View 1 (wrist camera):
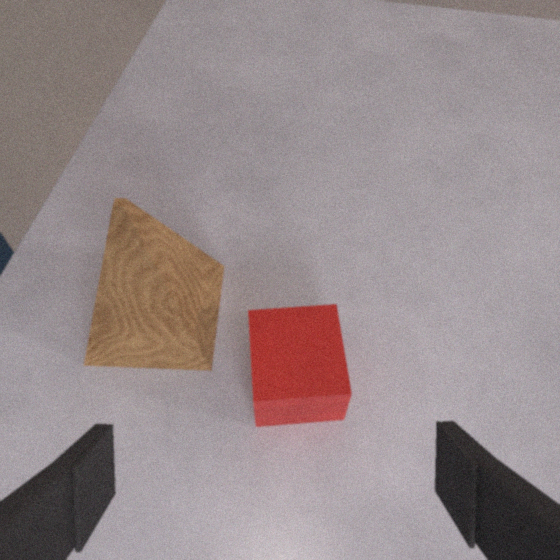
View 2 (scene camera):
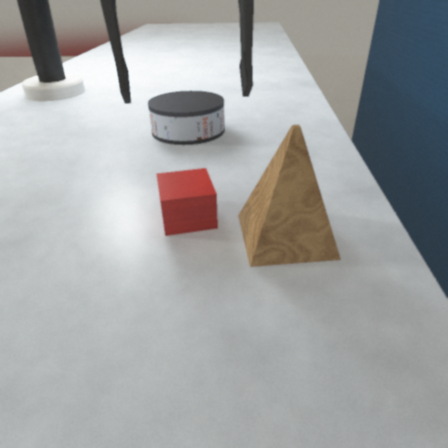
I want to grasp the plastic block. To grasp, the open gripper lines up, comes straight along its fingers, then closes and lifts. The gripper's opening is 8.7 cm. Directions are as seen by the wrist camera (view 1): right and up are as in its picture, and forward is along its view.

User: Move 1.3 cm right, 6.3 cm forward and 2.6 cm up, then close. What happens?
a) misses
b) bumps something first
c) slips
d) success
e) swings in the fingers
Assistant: a

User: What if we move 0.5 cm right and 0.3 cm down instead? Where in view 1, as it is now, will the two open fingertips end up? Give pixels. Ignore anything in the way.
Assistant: (133, 468) and (453, 465)
